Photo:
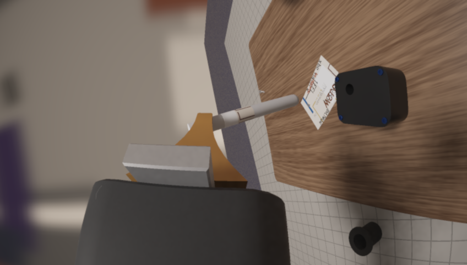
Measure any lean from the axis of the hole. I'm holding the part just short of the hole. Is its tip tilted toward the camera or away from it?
Away from the camera.
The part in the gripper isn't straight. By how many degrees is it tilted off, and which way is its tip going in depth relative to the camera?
8°, tip away from the camera
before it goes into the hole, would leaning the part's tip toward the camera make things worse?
no
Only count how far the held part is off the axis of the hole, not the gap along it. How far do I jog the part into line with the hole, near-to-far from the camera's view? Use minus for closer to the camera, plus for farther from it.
-4.7 mm
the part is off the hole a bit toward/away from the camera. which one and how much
away, 4.7 mm
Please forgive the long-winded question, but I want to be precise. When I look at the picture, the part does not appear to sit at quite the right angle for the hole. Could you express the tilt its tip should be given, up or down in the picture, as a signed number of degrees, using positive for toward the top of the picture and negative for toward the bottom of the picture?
-7°
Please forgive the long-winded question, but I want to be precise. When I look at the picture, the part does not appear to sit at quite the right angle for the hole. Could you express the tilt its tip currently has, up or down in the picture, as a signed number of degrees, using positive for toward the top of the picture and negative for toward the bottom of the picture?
+7°
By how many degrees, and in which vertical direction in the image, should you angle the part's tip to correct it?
7° down
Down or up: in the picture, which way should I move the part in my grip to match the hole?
up
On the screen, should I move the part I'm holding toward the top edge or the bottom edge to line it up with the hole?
top
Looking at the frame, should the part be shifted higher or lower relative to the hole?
Higher
